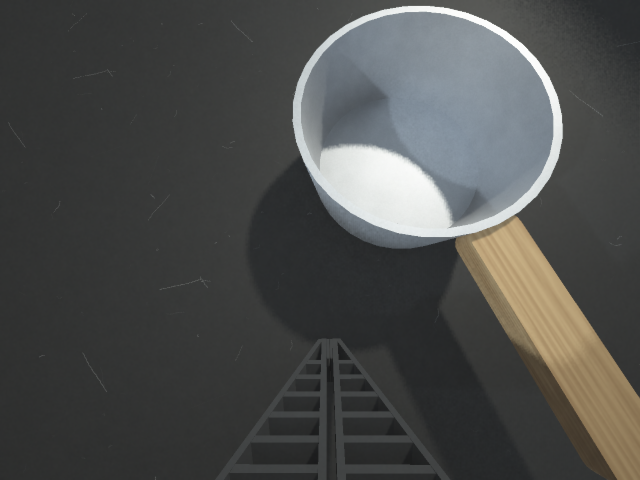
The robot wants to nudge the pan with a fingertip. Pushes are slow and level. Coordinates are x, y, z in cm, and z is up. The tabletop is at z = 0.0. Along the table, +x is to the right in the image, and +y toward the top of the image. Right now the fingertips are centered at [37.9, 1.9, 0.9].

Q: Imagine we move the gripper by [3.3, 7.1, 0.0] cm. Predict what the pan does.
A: It slides along with almost no turn.

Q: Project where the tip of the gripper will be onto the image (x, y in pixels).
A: [388, 212]

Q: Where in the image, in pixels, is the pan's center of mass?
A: [412, 160]

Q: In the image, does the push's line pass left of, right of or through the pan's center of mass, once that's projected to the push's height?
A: Through it

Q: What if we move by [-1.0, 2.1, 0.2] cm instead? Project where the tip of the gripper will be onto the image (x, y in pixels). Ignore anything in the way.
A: [310, 306]

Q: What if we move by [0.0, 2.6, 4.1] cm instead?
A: [329, 290]

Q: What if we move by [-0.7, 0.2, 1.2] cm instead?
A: [315, 349]

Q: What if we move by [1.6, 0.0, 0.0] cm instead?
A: [362, 350]
